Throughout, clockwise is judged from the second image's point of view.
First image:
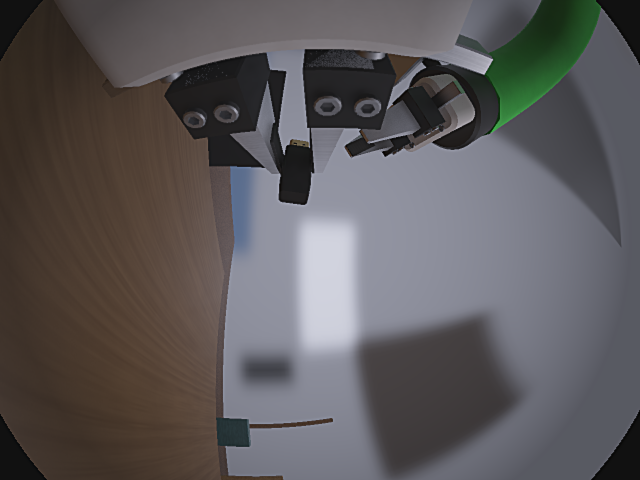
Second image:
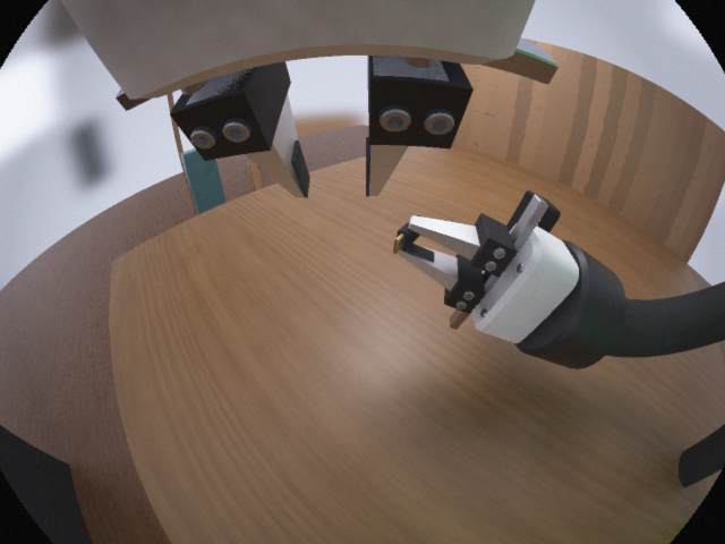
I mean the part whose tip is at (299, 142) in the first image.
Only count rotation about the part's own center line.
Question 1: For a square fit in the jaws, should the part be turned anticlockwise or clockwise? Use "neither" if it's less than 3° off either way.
clockwise
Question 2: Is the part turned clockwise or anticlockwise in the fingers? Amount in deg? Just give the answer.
anticlockwise, 13°
